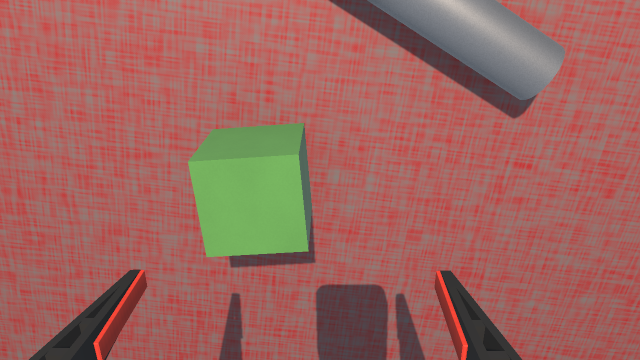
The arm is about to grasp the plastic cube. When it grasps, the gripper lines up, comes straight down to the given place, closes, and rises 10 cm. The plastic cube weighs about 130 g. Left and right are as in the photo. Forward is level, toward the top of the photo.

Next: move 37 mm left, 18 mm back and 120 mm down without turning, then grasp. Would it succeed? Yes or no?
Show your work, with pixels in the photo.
Open fingertips: [161, 180] and [322, 180]
Their height above the table: 17 mm
Way in: clear.
The fingers overlap it by 36 mm from their tips.
Width at the pads: 52 mm
Once gripped, the pads press on it head-on.
Weight: about 130 g
Center of mass: [257, 186], 2 mm horizontally from the middle of where it's gripped
The pads can hold that.
Answer: Yes

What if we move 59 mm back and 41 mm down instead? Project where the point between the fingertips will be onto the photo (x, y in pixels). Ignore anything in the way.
[300, 336]

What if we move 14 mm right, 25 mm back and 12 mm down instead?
[334, 317]

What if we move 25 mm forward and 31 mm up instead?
[276, 265]

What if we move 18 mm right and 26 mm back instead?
[346, 345]

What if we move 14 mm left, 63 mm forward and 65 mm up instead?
[140, 164]

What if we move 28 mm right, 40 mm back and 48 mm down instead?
[364, 292]

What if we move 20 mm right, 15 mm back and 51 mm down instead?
[347, 239]
